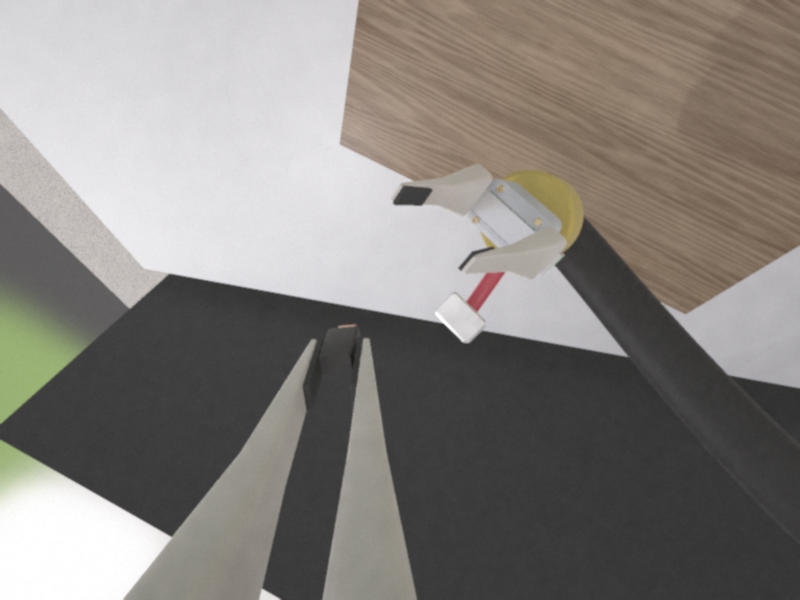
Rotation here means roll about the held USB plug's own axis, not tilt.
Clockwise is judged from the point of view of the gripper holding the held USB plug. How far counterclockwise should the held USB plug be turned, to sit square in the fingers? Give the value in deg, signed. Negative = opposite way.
-5
